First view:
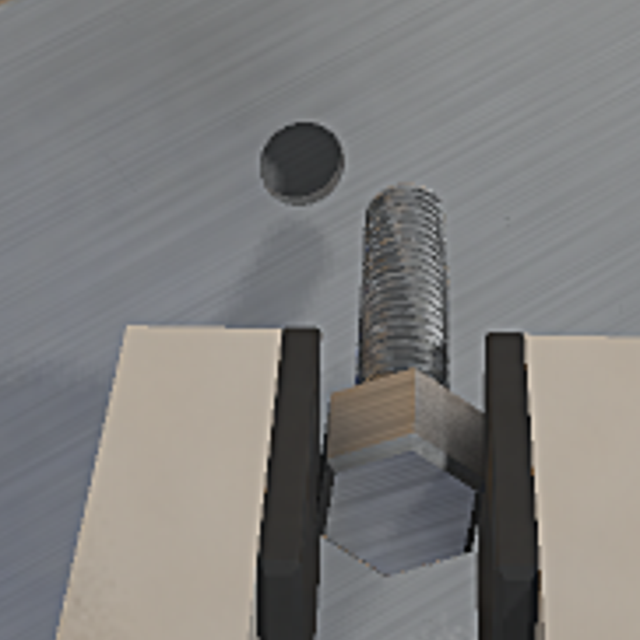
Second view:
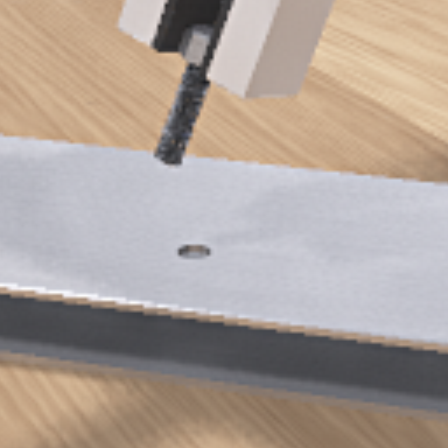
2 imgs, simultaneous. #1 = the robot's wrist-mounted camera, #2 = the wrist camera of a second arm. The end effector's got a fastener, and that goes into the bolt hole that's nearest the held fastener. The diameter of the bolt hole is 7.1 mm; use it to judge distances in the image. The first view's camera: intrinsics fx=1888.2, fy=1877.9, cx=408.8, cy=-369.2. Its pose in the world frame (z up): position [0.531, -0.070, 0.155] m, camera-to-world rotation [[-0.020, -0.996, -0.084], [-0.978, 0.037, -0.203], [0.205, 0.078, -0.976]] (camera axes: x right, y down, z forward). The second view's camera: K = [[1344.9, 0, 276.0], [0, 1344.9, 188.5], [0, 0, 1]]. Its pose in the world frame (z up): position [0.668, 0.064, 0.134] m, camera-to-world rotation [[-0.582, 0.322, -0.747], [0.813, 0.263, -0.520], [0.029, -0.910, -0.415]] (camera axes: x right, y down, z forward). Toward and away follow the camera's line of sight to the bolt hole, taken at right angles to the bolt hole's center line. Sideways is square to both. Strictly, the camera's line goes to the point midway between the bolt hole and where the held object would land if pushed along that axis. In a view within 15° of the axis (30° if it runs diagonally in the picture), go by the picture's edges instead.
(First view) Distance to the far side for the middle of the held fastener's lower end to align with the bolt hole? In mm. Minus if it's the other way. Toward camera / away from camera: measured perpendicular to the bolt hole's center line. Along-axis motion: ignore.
1

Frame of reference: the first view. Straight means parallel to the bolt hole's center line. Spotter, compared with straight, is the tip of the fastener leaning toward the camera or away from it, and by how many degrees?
Toward the camera, 9°

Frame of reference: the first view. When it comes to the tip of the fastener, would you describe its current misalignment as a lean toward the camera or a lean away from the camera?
Toward

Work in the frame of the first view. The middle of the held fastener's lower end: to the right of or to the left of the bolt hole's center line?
Right

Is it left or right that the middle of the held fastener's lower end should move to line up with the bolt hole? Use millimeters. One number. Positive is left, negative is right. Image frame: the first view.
5

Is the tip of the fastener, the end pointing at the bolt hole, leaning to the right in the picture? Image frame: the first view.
Yes
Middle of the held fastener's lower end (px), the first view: (406, 216)
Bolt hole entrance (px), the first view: (302, 164)
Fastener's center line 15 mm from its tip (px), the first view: (403, 361)
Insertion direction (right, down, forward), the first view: [-0.21, -0.08, 0.98]
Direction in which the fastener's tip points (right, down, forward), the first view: [0.01, -0.33, 0.94]
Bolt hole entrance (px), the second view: (194, 251)
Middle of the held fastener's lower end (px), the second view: (167, 160)
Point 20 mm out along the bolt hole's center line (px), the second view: (194, 163)
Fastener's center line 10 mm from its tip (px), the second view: (183, 115)
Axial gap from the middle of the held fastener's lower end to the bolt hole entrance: 20 mm
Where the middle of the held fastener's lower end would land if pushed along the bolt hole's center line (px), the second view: (167, 251)
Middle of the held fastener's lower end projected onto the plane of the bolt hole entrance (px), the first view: (355, 121)
